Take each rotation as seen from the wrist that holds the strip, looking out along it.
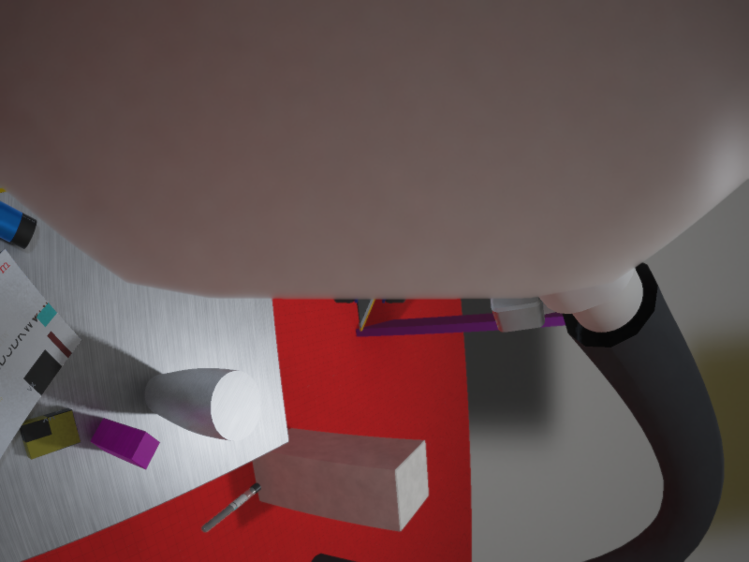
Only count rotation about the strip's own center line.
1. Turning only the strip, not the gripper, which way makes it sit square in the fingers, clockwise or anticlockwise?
Anticlockwise
